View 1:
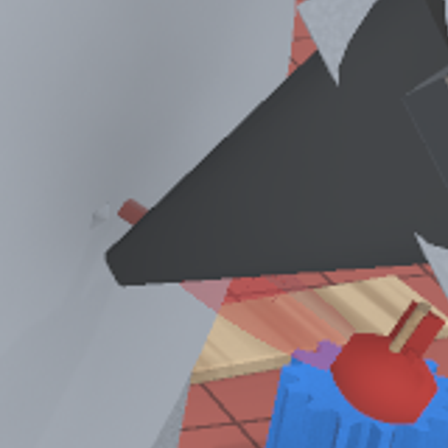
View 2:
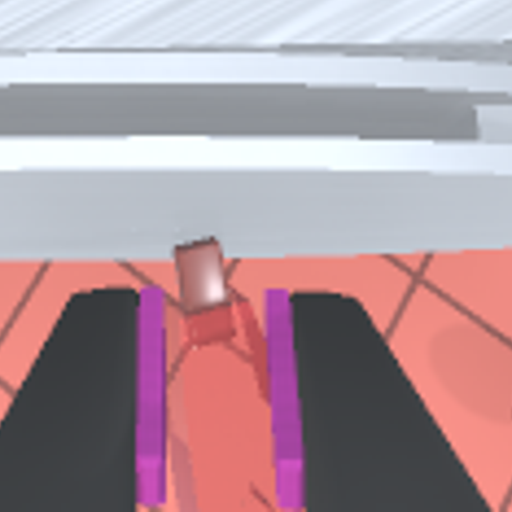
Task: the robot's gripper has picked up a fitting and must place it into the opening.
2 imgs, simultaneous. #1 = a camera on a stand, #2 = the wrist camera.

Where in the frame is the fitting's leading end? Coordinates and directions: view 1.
(123, 206)
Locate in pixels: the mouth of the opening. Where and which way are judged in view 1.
(100, 216)
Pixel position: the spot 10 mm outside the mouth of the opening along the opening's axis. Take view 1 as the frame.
(169, 242)
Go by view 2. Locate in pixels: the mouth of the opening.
(155, 228)
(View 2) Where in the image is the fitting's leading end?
(196, 244)
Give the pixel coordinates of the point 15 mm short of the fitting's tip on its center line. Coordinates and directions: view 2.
(228, 433)
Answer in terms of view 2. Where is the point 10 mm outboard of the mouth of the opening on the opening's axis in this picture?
(160, 360)
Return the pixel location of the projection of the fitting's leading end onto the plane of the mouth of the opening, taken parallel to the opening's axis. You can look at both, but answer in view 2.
(195, 227)
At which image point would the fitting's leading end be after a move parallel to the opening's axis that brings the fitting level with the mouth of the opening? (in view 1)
(114, 203)
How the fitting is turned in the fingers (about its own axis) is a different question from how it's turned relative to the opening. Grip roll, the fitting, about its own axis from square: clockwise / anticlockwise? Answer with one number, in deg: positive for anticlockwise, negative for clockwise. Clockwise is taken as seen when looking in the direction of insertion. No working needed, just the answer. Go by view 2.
-18
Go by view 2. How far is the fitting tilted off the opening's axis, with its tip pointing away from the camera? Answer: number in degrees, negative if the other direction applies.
-19
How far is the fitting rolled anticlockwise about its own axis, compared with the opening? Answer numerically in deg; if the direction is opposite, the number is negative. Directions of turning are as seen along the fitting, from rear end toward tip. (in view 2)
-17
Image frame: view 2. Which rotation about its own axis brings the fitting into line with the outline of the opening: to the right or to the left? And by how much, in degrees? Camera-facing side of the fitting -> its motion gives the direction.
17° left
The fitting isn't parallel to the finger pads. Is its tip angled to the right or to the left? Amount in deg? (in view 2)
9° left
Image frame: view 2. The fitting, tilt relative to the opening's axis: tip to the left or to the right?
left
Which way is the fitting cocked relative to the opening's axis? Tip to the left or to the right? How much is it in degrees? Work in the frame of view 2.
8° left
